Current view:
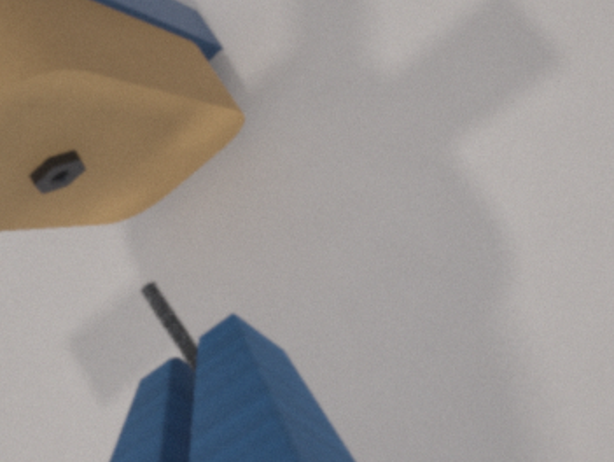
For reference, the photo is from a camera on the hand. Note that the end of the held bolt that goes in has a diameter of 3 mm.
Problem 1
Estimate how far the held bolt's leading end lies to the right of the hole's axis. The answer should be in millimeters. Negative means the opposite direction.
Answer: 3.5
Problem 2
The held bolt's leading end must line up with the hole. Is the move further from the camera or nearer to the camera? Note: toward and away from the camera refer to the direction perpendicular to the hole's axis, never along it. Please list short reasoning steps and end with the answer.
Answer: Leading end at x=147, y=285, hole at x=61, y=177
Gap along the axis ≈ 25.4 mm
Pushed straight in, it lands at x=73, y=157
Its miss has a component of 11.8 px nearer to the camera
Scale that way ≈ 2.34 px/mm
Offset = 11.8 / 2.34 = 5.0 mm
=> Further
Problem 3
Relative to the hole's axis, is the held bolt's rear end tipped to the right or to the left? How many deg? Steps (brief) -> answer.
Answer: Leading end at x=147, y=285
10 mm back along its center line: x=182, y=339
If it were straight, that would be at x=179, y=342
The difference has a component of 4.3 px to the right
At about 6.68 px/mm, that's 4.3 / 6.68 = 0.6 mm
Its rear end leans asin(0.6 / 10) = 3° that way, so its leading end points to the left
=> Right, 3 deg
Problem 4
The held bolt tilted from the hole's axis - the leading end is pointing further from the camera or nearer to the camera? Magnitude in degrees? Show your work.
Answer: If it were straight, the held bolt would be seen about 78° from end-on
It's seen about 76° from end-on
Its rear end leans 78 - 76 = 2° nearer to the camera, so its leading end points further from the camera
=> Further, 2 deg
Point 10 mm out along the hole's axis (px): x=87, y=224
